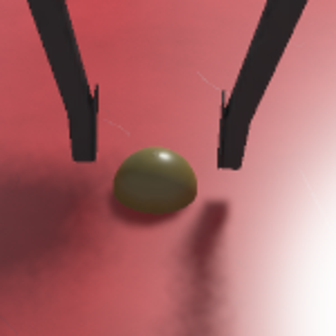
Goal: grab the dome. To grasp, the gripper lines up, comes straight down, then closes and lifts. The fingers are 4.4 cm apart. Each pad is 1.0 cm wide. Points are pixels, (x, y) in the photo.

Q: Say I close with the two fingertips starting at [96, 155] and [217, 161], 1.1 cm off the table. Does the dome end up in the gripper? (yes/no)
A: no
